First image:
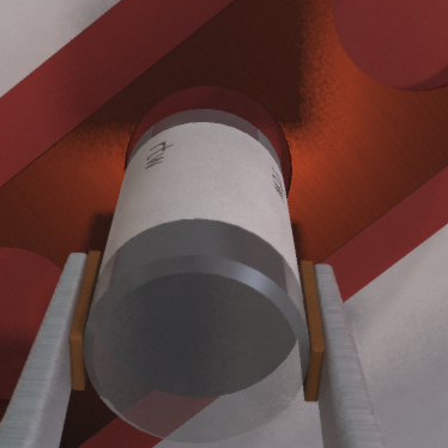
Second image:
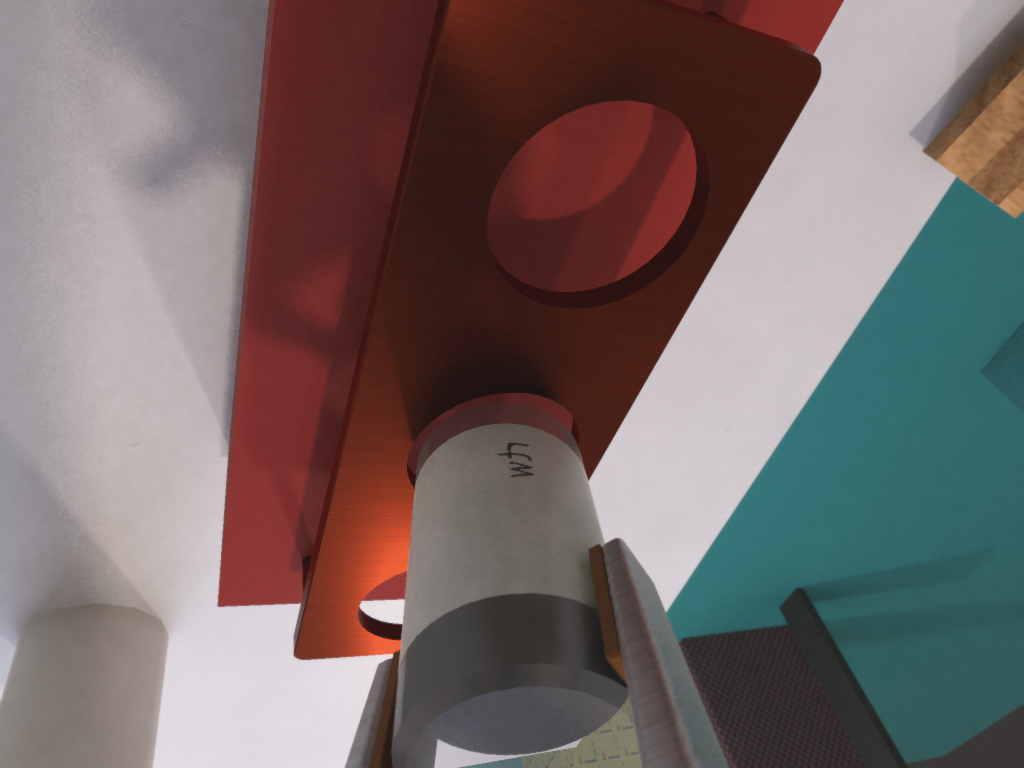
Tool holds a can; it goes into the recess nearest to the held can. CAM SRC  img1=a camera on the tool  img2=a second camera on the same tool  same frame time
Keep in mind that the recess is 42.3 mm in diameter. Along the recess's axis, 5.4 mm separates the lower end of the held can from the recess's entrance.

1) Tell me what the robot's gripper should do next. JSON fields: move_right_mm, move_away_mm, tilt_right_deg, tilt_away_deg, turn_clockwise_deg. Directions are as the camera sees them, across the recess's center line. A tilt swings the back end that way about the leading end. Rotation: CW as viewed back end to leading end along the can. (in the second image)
{"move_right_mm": -0.3, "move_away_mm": 1.9, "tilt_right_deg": 6, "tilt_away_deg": 17, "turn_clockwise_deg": 0}
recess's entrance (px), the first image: (208, 170)
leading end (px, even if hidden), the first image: (203, 179)
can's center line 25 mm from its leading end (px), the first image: (201, 227)
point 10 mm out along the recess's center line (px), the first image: (208, 174)
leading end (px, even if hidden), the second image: (499, 468)
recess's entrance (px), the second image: (495, 456)
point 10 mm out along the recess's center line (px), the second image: (504, 489)
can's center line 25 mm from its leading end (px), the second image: (505, 540)
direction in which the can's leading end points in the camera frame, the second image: [-0.07, -0.48, 0.87]
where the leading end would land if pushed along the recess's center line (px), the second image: (494, 451)
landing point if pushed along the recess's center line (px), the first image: (203, 176)
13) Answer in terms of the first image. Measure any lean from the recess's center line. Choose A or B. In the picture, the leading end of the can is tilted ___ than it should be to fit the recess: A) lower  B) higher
B
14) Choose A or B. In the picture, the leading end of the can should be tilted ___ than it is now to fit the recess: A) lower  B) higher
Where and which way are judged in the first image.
A
